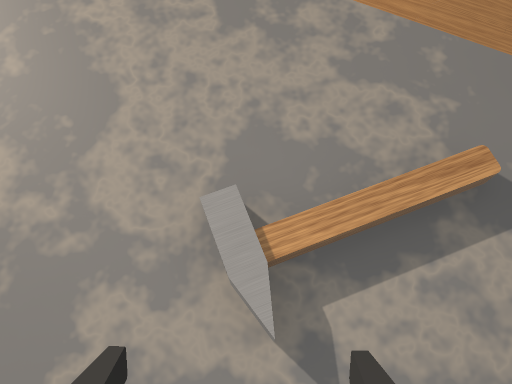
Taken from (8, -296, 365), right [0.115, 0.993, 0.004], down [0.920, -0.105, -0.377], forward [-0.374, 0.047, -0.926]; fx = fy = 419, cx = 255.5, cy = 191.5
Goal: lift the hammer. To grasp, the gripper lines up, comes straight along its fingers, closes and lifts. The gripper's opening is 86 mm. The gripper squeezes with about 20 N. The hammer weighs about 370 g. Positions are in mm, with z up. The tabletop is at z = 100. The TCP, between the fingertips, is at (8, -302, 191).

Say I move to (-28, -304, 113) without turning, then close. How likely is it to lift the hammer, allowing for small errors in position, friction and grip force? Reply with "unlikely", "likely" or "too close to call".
too close to call
